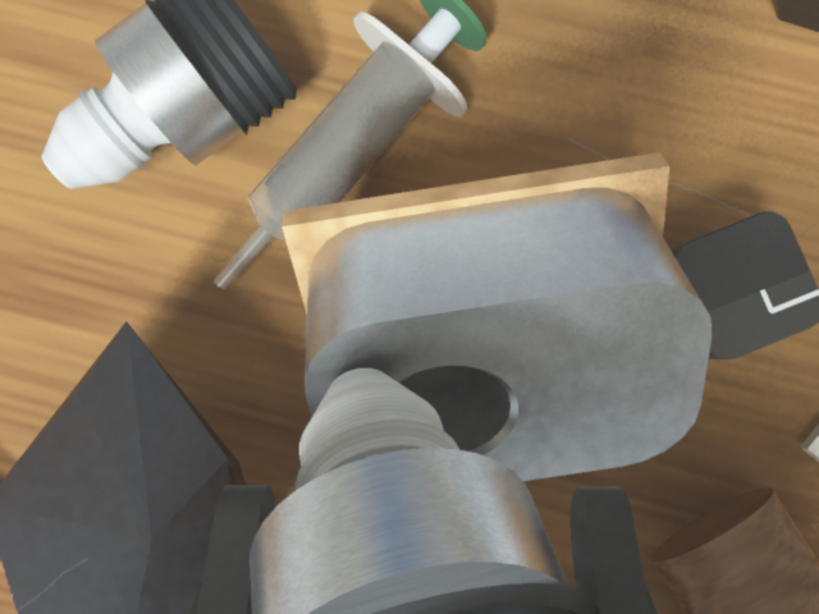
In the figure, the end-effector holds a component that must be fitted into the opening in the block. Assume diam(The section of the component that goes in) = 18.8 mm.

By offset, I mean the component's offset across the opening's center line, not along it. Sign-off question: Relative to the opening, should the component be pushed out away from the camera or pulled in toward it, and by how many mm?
Out away from the camera, 10.2 mm
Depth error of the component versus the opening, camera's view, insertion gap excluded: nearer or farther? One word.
nearer
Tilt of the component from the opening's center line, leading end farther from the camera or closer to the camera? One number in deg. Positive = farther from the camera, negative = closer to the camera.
-1
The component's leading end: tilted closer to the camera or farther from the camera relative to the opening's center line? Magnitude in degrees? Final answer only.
Closer, 1°
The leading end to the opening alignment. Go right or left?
Right
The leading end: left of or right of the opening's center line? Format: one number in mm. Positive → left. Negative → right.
12.1
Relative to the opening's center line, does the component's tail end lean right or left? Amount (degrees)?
Right, 8°
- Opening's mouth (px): [446, 418]
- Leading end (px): [360, 392]
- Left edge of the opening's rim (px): [381, 425]
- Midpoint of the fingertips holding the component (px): [422, 491]
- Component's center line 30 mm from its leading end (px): [404, 584]
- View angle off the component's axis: 46°
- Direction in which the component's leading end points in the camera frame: [-0.21, -0.62, 0.76]
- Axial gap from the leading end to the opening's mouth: 2.8 mm
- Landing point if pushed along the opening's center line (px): [359, 378]
